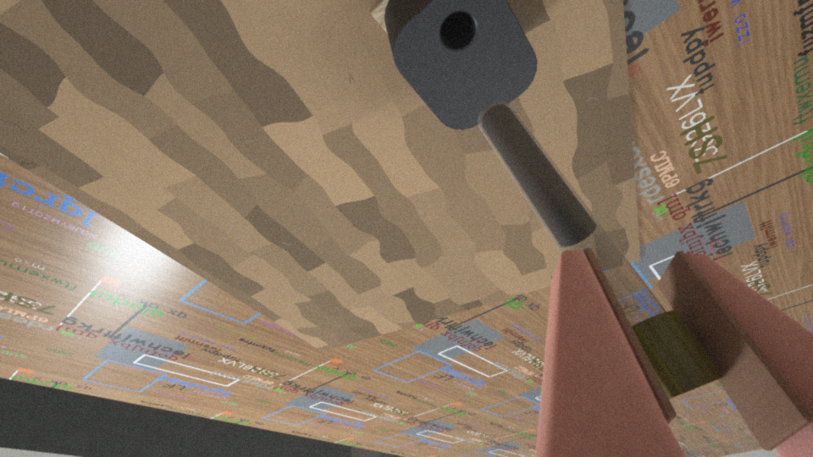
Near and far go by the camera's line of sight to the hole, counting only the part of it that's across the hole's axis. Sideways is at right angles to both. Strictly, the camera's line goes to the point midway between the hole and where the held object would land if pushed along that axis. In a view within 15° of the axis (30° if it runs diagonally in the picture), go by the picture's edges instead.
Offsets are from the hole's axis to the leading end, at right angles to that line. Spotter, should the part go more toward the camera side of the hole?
Yes
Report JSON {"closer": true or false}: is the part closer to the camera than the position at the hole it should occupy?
{"closer": false}
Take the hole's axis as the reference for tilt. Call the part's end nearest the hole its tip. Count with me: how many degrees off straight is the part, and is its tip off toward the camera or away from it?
15 degrees, toward the camera.
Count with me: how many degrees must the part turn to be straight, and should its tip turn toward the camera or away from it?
15 degrees, away from the camera.
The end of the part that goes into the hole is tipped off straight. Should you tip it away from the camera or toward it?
away
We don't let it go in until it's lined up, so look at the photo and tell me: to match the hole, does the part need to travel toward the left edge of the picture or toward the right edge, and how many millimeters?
Toward the right edge, 2.8 mm
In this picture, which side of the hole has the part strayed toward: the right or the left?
It has strayed toward the left.
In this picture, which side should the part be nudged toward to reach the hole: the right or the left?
It should be nudged toward the right.
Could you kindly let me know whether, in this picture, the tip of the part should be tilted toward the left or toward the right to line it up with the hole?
The tip should be tilted toward the right.
